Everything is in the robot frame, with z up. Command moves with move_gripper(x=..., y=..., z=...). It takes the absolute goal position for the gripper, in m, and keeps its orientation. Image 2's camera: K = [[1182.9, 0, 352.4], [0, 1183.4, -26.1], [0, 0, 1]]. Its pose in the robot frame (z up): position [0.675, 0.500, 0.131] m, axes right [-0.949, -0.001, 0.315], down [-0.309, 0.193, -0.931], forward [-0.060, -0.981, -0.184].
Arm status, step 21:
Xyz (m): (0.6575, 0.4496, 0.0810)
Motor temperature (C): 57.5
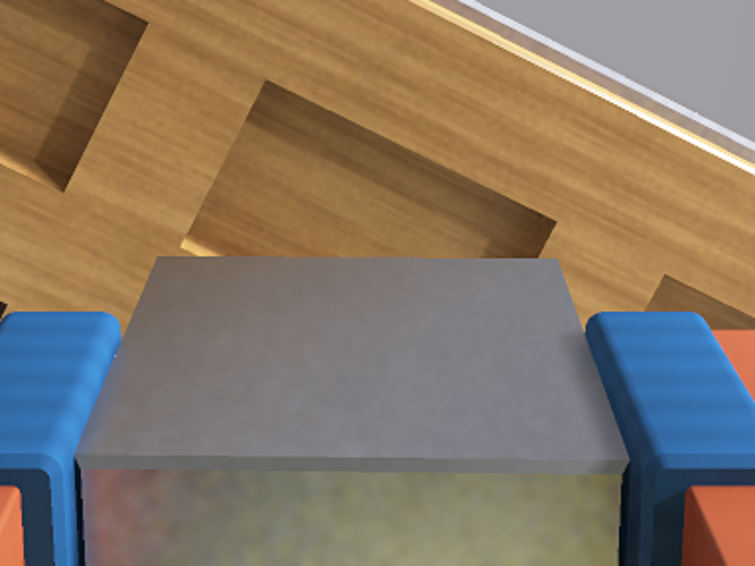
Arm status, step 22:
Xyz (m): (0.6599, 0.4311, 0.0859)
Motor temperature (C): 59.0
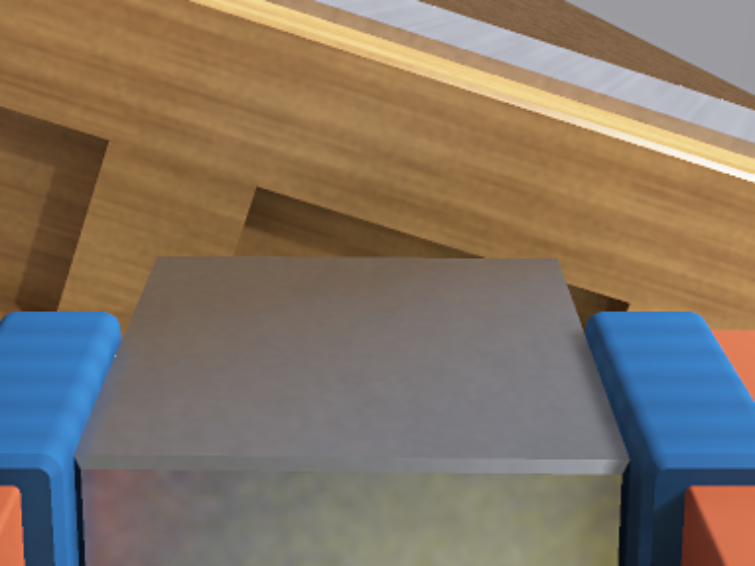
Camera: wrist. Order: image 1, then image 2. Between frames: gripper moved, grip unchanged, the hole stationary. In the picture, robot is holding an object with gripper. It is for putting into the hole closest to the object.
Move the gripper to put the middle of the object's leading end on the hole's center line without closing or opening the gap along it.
move_gripper(x=0.6542, y=0.4311, z=0.0825)

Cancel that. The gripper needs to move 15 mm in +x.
move_gripper(x=0.6749, y=0.4311, z=0.0859)

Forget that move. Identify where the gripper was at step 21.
(0.6575, 0.4496, 0.0810)

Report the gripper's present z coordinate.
0.0859 m
